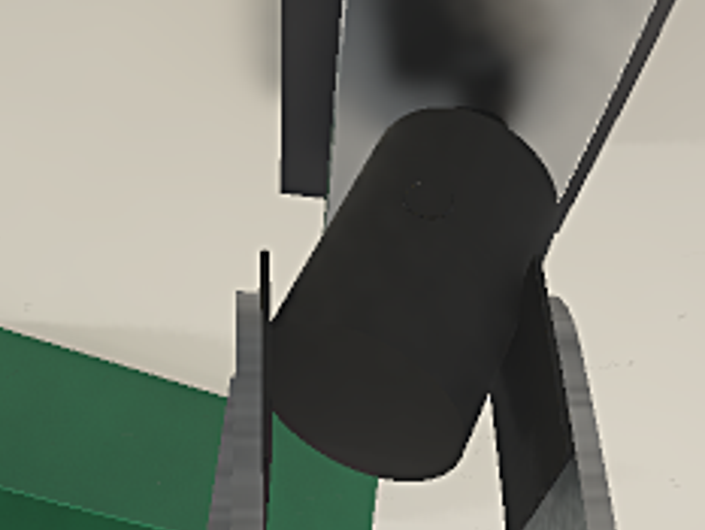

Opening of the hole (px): (467, 131)
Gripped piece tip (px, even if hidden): (488, 144)
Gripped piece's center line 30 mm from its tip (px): (391, 339)
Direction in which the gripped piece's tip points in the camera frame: [0.45, -0.74, 0.49]
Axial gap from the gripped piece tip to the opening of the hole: 1.3 mm
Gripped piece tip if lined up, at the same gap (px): (466, 140)
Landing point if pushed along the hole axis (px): (489, 134)

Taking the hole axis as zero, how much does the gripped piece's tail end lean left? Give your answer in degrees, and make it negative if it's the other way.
16

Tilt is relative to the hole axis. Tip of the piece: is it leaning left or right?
Right.

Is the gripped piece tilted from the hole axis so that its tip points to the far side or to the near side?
Far side

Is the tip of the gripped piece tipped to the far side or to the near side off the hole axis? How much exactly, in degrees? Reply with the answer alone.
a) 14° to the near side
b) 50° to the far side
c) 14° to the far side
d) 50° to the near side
c

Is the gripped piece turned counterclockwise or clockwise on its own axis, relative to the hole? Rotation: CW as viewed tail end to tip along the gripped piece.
Counterclockwise

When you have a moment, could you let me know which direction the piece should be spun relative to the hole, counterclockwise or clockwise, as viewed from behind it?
Clockwise

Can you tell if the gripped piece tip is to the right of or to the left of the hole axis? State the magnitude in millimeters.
Right, 2.6 mm
